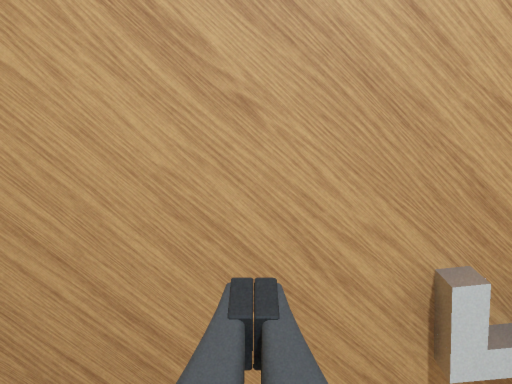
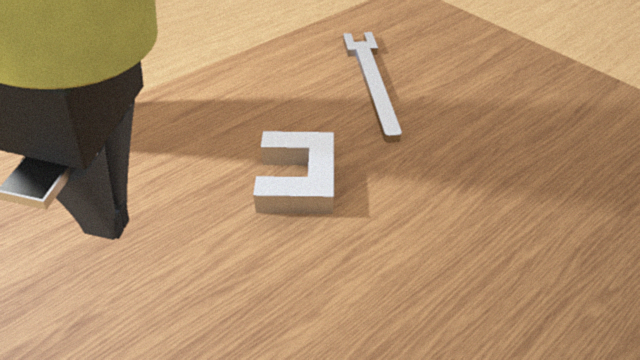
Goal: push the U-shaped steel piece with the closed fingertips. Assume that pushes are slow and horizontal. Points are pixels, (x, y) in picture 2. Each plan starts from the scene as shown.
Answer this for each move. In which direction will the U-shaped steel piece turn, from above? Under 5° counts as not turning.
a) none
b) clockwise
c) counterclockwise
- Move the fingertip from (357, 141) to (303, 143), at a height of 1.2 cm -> c
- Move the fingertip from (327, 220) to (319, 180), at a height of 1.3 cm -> c
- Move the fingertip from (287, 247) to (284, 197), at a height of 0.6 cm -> b
